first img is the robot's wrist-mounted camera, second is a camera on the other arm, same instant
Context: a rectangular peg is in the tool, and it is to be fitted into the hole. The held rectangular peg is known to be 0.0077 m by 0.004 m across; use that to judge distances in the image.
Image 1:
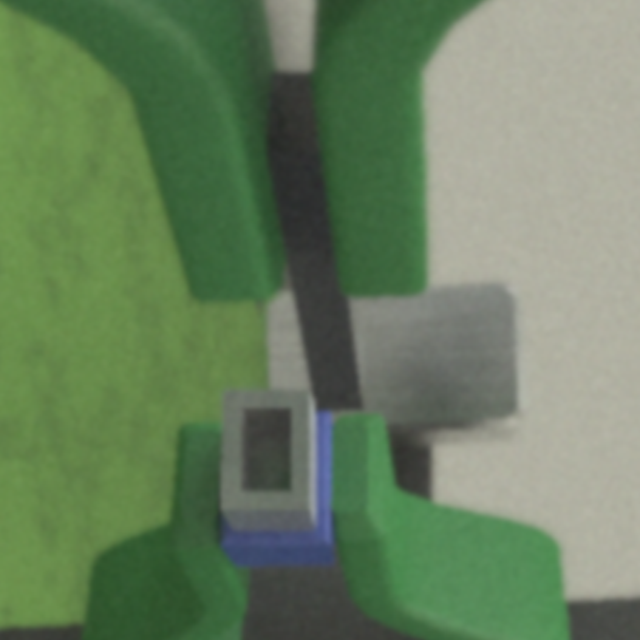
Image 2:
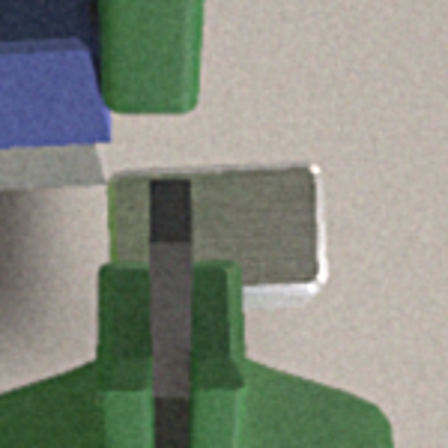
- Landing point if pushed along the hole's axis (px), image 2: (154, 111)
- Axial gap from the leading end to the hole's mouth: 20.7 mm
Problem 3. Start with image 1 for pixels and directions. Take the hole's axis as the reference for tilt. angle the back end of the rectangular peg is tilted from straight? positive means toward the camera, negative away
-20°
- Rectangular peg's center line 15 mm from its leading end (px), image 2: (170, 306)
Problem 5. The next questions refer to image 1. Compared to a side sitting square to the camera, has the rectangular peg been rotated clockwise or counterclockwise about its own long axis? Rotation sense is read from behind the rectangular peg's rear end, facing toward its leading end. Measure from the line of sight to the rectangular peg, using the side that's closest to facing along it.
Clockwise
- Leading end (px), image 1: (340, 374)
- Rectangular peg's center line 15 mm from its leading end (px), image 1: (320, 244)
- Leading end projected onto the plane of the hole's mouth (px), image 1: (347, 443)
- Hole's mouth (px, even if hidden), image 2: (48, 110)
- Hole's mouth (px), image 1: (266, 448)
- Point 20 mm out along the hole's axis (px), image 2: (81, 206)
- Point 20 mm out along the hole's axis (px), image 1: (242, 383)
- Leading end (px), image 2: (170, 210)
